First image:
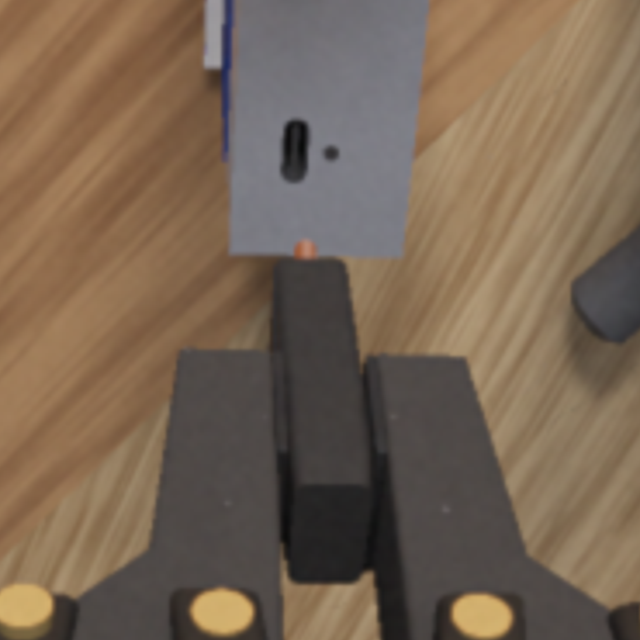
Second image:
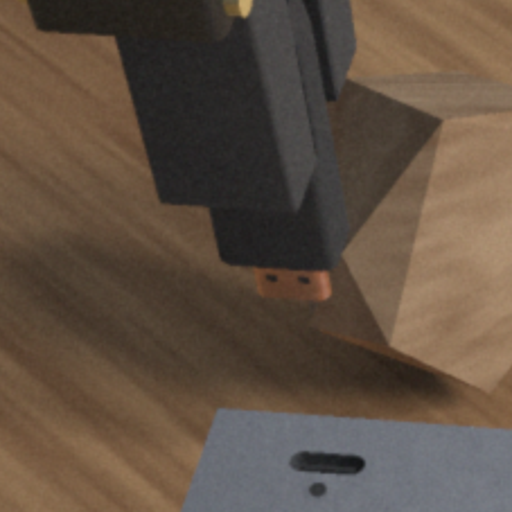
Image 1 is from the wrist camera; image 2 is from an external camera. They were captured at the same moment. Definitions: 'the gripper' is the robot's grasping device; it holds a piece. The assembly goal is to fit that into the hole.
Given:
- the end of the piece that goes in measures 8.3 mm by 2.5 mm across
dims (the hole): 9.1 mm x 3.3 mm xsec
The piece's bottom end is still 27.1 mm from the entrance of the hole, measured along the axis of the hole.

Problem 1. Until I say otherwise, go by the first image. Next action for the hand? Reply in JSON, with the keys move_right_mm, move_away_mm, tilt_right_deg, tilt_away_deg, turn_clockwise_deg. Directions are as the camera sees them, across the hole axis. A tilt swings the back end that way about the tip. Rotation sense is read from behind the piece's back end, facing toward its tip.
{"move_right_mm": 0.3, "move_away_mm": 0.2, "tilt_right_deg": 0, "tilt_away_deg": 0, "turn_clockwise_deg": 0}

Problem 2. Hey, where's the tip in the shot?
(303, 271)

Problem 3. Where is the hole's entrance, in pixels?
(295, 151)

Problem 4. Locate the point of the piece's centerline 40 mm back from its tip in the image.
(327, 516)

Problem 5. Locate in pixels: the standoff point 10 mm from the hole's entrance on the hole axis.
(299, 193)

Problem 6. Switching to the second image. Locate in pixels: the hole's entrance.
(327, 463)

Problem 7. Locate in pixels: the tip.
(295, 292)

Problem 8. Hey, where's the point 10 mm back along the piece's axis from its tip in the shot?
(281, 226)

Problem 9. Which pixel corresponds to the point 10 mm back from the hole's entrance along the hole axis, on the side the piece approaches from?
(315, 402)

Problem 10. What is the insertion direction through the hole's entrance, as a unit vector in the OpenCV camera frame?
[0.03, 0.69, 0.72]

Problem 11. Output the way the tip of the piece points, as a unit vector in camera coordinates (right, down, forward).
[0.03, 0.69, 0.72]

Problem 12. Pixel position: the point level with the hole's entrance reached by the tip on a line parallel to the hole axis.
(329, 461)

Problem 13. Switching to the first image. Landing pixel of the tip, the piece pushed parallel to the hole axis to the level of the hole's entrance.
(292, 150)

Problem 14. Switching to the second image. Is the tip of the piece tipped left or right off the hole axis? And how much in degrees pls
right, 0.1 degrees
